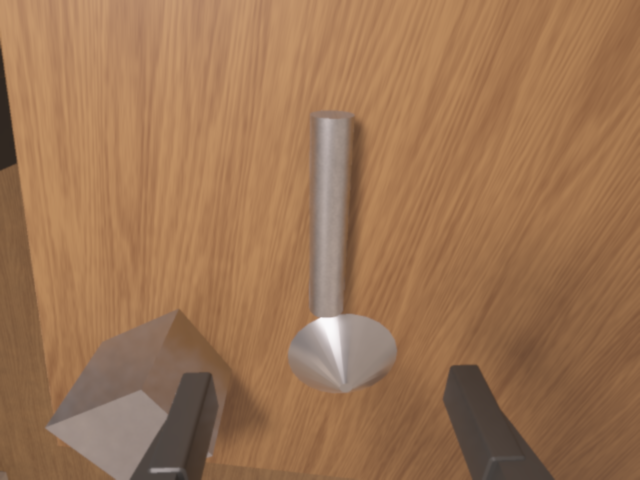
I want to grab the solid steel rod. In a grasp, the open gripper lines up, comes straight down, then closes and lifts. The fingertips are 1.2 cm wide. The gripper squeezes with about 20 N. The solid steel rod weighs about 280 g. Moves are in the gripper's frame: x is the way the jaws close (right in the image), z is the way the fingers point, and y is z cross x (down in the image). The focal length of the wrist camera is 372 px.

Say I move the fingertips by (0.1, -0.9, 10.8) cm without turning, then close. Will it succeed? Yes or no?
Yes

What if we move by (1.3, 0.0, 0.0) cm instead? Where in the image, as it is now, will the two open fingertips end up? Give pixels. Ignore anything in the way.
(262, 388) and (490, 381)

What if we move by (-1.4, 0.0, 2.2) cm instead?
(189, 335) and (384, 330)

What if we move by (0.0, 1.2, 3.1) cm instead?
(238, 341) and (413, 337)

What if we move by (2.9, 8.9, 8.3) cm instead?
(315, 374) and (424, 371)

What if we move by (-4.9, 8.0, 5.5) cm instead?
(164, 409) and (292, 405)

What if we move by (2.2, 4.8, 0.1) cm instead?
(297, 477) and (483, 470)
